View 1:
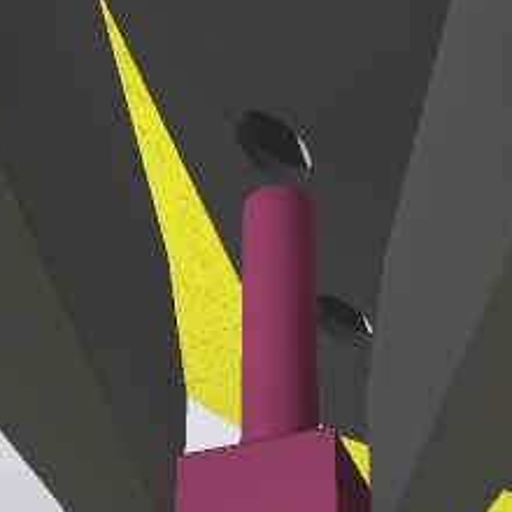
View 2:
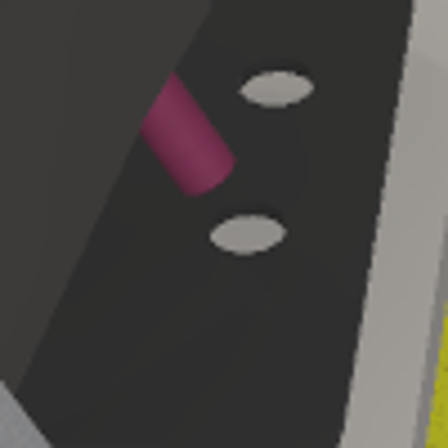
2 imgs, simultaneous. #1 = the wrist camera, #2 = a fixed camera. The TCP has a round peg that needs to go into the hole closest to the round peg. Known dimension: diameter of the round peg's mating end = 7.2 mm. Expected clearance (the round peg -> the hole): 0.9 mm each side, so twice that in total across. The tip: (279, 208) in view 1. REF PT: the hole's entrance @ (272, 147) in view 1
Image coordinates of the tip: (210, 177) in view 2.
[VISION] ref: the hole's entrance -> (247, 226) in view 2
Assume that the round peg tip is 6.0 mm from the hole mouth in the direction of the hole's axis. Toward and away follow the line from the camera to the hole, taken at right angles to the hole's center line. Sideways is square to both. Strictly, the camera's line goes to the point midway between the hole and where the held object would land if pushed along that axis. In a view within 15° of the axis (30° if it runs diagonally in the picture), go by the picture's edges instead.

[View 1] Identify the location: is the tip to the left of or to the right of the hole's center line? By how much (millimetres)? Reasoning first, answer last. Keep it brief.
Tip at (279, 208), hole at (272, 147)
Gap along the axis ≈ 6.0 mm
Pushed straight in, it lands at (309, 164)
Its miss has a component of 40.3 px to the right
Scale that way ≈ 10.06 px/mm
Offset = 40.3 / 10.06 = 4.0 mm
So: 4.0 mm right
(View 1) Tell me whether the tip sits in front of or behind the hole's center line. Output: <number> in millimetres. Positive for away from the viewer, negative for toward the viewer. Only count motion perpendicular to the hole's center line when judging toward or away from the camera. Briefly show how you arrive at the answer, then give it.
View 1: tip at (279, 208), hole at (272, 147)
View 2: tip at (210, 177), hole at (247, 226)
Let g be the gap along the axis, d the offset away from view 1's camera, and s the offset to the right in view 1
s ≈ 4.0 mm
In view 1 it looks 4.0 mm out along the axis: 0.84 g + 0.54 d - 0.01 s = 4.0
In view 2 it looks -3.8 mm across the axis (right is positive): 0.79 d - 0.61 s = -3.8
Solving: g = 5.9 mm, d = -1.7 mm
So: -1.7
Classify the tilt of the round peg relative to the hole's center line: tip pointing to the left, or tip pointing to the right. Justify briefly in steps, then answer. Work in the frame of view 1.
Tip at (279, 208)
30 mm back along its center line: (279, 470)
If it were straight, that would be at (118, 443)
The difference has a component of 142.6 px to the right
At about 10.88 px/mm, that's 142.6 / 10.88 = 13.1 mm
Its back end leans asin(13.1 / 30) = 26° that way, so its tip points to the left
So: Left
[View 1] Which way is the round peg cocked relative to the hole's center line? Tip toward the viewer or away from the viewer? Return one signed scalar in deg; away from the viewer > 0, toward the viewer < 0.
17
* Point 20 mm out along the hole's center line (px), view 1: (169, 295)
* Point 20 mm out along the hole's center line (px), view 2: (238, 90)
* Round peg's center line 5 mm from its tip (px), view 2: (186, 144)
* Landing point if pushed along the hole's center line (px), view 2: (212, 217)
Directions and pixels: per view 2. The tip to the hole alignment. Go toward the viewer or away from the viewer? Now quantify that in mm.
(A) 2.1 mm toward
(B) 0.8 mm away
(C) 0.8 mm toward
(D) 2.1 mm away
A
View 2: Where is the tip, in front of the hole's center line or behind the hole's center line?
Behind
